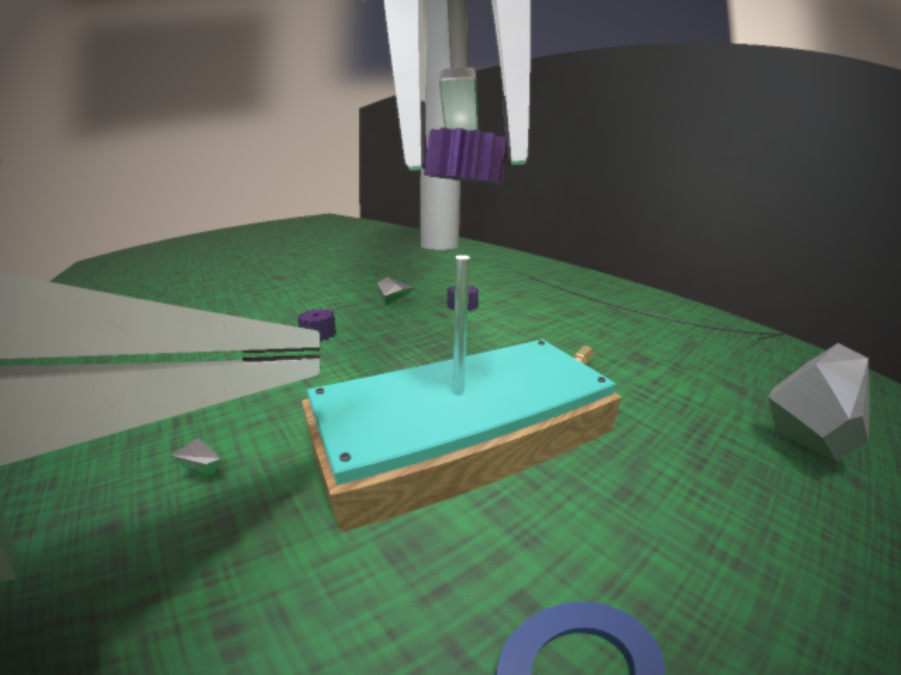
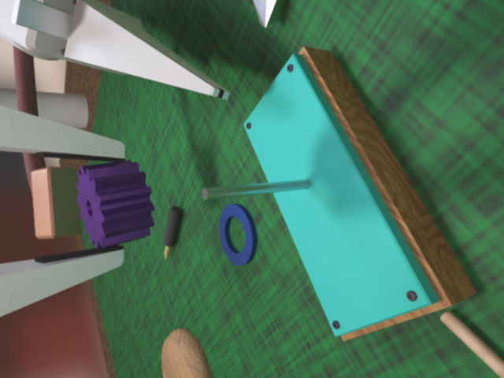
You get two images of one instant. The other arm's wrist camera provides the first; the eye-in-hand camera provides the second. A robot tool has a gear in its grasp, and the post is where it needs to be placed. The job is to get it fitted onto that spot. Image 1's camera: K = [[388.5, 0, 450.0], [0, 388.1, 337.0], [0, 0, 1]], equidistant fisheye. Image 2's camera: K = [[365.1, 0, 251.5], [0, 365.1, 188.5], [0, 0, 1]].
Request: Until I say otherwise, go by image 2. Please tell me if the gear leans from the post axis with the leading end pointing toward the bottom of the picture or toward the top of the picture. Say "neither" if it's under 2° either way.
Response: up

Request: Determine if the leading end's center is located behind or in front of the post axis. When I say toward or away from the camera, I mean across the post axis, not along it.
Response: in front

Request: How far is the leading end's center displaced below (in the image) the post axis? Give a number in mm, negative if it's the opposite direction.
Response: -0.6

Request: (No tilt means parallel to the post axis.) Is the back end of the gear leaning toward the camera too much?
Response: Yes

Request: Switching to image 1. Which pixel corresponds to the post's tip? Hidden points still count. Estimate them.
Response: [462, 257]

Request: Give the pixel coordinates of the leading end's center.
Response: [463, 179]

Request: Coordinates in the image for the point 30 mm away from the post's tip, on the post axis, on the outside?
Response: [464, 179]

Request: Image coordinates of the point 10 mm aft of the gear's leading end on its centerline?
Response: [466, 153]

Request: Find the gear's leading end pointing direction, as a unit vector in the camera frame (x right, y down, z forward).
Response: [-0.11, 0.93, 0.34]

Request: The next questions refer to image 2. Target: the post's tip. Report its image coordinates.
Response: [204, 194]

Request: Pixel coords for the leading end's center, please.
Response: [137, 199]

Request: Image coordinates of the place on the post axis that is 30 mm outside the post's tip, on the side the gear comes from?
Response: [134, 200]

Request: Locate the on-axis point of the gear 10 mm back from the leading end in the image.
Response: [110, 204]

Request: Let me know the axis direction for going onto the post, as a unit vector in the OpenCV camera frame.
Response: [0.81, -0.08, 0.58]

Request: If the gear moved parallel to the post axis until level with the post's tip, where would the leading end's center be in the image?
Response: [207, 192]

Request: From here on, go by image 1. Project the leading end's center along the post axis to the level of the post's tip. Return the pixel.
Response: [461, 255]
